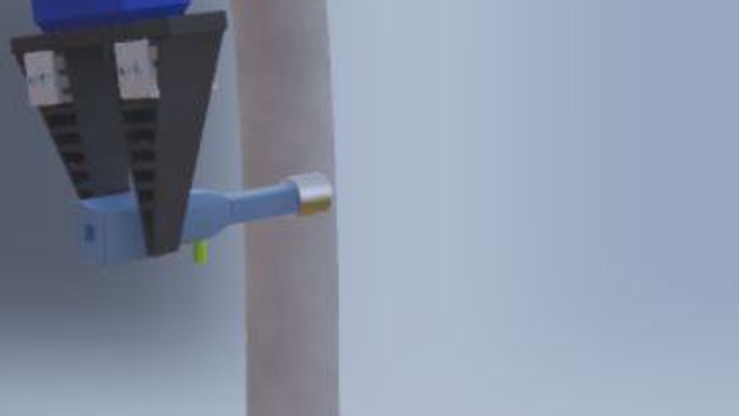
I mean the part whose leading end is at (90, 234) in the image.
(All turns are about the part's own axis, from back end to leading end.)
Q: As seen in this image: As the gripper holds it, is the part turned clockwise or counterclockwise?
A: Clockwise
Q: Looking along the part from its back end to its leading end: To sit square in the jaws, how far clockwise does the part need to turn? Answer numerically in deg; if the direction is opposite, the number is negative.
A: +12.7
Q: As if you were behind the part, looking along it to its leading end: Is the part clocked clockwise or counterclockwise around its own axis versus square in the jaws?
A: Counterclockwise
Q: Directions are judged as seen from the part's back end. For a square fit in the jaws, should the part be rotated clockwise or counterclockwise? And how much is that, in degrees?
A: 12.7° clockwise
